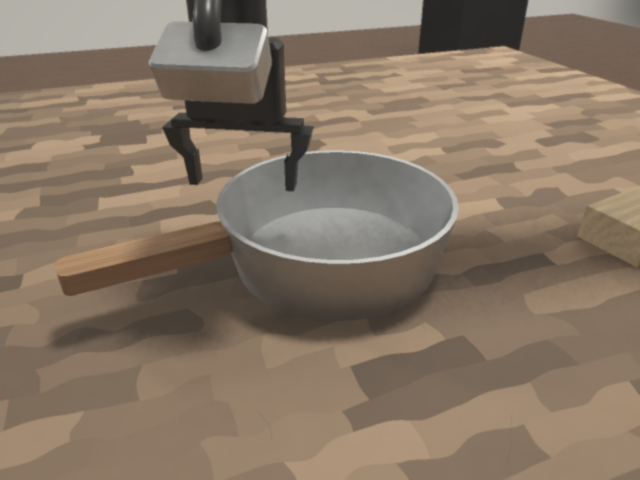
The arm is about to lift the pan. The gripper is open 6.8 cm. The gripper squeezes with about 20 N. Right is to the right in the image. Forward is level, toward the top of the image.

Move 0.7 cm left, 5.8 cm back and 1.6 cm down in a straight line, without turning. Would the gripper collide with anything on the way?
No
